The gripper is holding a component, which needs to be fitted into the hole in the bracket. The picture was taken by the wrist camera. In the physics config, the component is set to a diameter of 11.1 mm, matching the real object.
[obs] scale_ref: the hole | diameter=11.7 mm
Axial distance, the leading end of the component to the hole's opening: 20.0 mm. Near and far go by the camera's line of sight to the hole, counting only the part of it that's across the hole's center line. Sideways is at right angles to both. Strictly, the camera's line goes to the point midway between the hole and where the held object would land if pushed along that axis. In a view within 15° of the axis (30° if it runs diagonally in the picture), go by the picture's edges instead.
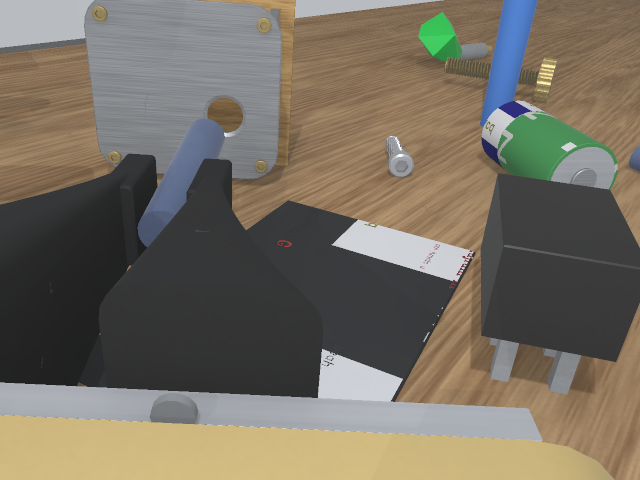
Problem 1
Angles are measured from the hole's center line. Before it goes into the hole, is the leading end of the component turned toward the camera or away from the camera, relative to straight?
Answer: toward

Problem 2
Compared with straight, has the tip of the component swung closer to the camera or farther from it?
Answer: closer

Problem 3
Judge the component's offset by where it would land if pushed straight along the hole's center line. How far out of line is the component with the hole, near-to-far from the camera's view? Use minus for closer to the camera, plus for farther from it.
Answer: +1 mm

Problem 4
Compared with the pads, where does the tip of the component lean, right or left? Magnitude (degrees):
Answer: 0°

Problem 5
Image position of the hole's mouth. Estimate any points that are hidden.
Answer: (224,116)

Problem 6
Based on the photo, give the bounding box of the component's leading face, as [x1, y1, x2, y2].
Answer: [187, 118, 224, 153]

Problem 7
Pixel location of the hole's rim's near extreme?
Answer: (232,100)

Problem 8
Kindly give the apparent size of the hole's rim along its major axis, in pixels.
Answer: 37

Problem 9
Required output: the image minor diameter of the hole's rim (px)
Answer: 34

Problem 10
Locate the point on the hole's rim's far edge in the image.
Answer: (217,131)

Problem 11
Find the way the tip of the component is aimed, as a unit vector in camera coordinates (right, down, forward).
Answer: [0.00, -0.53, 0.85]

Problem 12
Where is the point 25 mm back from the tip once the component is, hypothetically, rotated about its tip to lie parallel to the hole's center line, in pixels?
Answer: (190,167)

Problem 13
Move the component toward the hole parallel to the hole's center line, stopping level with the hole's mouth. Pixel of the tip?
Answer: (216,116)

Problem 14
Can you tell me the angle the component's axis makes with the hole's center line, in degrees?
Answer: 3
